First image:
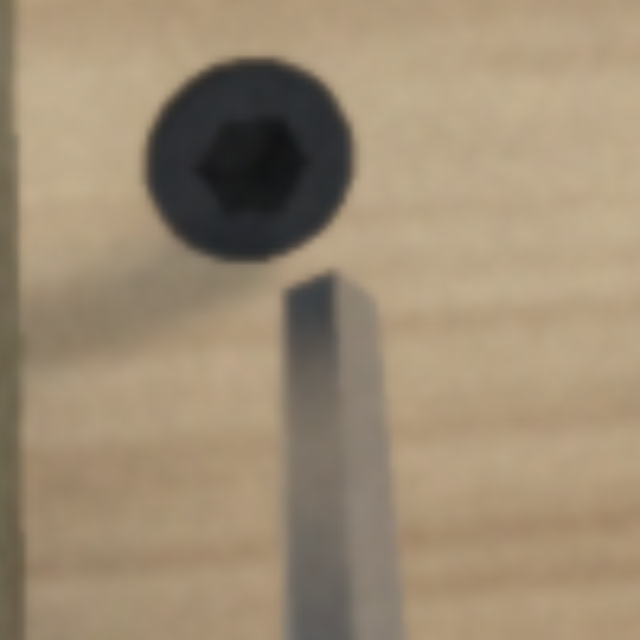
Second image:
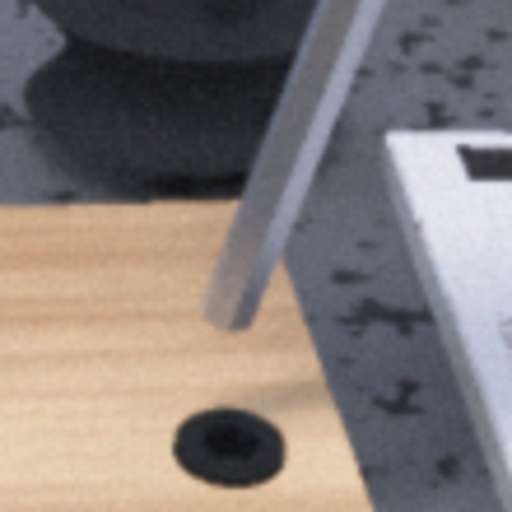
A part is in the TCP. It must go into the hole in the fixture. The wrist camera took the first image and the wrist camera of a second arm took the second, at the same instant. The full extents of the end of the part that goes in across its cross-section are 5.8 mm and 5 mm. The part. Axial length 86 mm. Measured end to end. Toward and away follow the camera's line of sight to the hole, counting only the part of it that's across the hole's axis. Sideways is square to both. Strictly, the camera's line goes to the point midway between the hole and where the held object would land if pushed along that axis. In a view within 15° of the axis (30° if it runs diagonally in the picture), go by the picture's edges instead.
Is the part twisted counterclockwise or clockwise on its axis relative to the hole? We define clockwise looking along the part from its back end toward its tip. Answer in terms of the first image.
counterclockwise

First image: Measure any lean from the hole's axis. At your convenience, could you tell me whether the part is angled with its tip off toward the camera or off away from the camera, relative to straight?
Away

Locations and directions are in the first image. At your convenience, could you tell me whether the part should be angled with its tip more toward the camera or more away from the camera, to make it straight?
Toward

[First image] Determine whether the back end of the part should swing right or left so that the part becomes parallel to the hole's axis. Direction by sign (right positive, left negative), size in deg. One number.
9.1

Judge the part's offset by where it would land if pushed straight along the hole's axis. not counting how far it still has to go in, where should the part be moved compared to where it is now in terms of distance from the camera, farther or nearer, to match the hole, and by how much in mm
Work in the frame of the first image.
nearer, 4.0 mm
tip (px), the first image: [327, 317]
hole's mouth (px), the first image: [254, 167]
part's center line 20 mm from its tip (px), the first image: [334, 461]
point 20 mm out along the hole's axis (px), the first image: [335, 307]
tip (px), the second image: [223, 318]
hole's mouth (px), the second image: [230, 440]
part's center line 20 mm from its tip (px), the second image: [288, 156]
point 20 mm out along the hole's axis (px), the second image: [252, 278]
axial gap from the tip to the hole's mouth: 1.25 cm
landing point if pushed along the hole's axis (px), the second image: [211, 417]
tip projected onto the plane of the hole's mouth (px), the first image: [277, 230]

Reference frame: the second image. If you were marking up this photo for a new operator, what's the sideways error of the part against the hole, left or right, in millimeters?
Left, 2.3 mm

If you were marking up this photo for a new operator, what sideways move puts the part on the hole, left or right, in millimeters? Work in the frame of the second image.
Right, 2.3 mm
